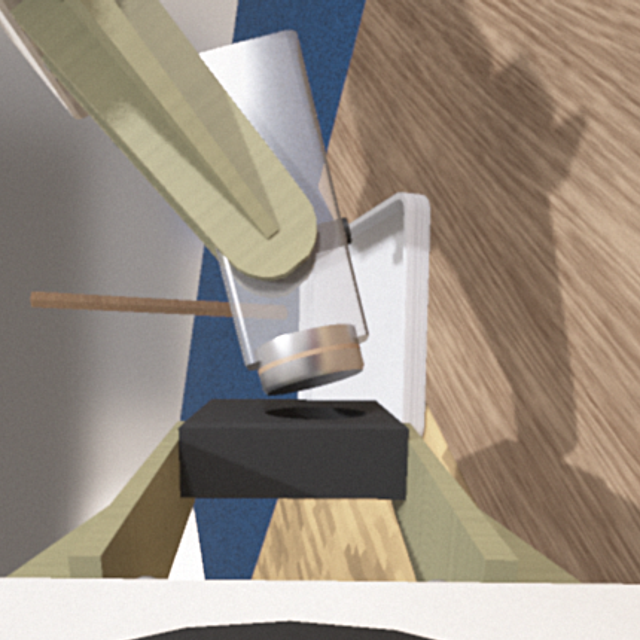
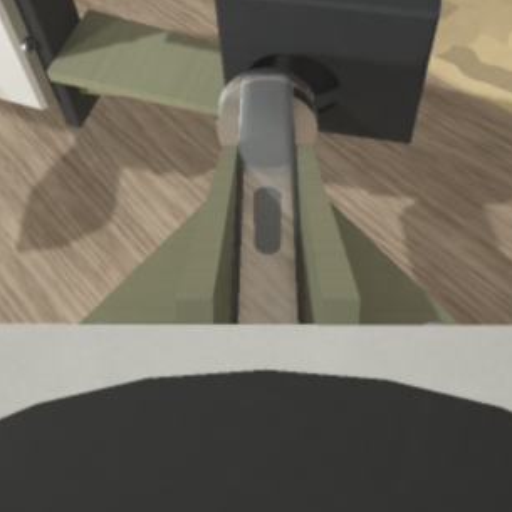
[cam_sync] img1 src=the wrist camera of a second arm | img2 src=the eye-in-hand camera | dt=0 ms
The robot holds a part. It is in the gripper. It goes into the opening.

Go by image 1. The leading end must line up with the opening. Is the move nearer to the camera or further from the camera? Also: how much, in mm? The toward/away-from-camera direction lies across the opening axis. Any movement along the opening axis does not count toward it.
Further, 5.2 mm

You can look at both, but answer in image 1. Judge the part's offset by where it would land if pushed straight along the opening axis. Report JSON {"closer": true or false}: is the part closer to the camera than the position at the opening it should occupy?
{"closer": true}
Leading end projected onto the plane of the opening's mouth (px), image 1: (314, 415)
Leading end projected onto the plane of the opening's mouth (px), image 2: (272, 82)
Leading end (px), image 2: (266, 105)

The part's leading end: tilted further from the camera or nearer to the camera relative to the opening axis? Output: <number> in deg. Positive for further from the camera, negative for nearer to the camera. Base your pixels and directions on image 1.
-11

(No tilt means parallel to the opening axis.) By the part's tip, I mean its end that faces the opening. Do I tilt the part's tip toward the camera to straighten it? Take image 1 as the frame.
No.
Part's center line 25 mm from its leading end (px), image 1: (288, 275)
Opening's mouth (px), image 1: (315, 412)
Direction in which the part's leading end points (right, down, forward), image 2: [0.02, -0.66, 0.75]
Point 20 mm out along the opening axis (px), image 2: (278, 151)
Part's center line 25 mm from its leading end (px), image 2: (267, 175)
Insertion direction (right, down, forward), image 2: [0.21, -0.81, 0.54]
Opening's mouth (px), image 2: (293, 86)

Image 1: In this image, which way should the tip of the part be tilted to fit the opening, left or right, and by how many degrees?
Left, 15 degrees

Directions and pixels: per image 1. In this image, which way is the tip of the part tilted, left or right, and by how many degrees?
Right, 15 degrees
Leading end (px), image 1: (315, 382)

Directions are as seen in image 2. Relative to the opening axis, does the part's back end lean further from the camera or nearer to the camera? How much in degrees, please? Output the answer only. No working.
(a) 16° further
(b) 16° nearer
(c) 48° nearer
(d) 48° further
b

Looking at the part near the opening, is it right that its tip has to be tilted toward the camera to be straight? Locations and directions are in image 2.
Yes
